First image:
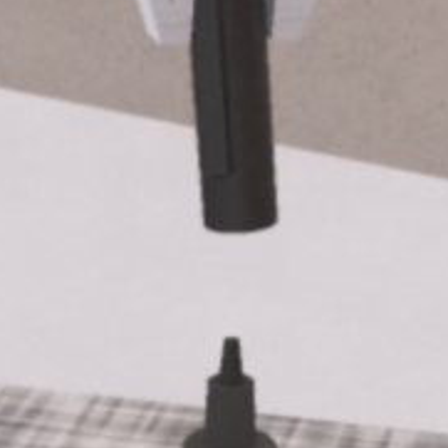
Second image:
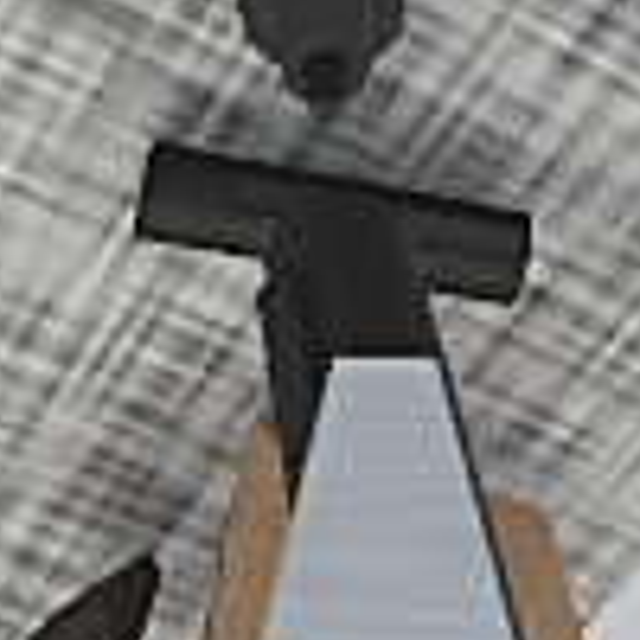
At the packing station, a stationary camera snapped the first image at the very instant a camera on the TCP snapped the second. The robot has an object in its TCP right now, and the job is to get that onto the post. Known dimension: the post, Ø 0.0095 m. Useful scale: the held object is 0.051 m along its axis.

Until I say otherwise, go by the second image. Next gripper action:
Tilt the object's back end 5 degrees left and 3 degrees away from the camera, pivoting on its leading end. Move the object 0.5 mm left and 1.5 mm towards the camera. Then guide it straight on.
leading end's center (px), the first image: (240, 223)
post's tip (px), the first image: (231, 339)
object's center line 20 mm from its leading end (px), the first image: (232, 106)
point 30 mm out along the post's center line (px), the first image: (234, 173)
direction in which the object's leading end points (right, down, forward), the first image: [0.06, 0.90, 0.44]
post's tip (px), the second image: (326, 113)
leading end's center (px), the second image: (338, 256)
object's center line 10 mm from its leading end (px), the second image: (353, 323)
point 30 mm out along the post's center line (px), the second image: (334, 309)
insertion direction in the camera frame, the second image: [-0.05, -0.71, 0.70]
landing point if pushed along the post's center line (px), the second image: (332, 126)
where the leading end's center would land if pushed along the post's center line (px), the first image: (238, 337)
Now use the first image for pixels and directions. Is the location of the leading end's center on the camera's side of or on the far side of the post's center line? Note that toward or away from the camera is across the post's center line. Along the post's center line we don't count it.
far side
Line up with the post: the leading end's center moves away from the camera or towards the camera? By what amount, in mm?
1.0 mm towards
